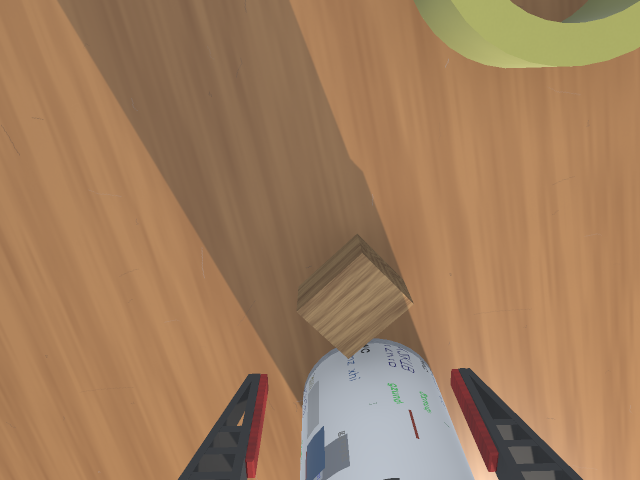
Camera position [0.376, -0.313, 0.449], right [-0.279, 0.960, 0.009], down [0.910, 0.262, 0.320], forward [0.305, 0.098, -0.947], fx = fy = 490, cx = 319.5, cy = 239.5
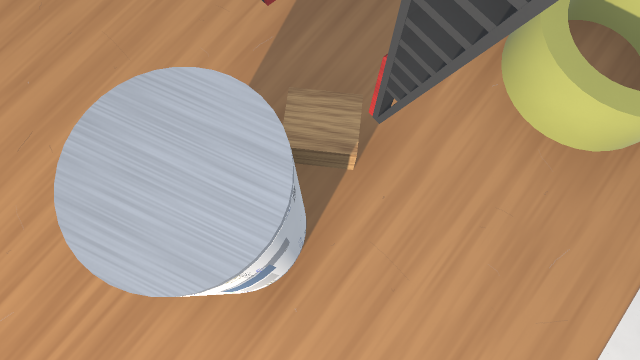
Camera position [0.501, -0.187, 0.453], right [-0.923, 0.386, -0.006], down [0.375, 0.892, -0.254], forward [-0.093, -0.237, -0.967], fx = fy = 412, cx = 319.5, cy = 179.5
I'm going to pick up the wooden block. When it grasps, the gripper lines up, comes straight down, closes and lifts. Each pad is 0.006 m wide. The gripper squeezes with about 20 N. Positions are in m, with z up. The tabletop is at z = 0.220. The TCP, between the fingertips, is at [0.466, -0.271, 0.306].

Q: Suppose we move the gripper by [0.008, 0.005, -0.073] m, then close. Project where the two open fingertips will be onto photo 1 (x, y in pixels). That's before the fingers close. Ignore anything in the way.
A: [288, 307] and [415, 304]

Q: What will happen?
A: It slips out as the fingers close.

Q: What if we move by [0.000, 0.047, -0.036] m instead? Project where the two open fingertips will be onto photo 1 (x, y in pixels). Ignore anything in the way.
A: [385, 356] and [533, 352]

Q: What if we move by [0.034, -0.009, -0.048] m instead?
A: [240, 374] and [377, 371]
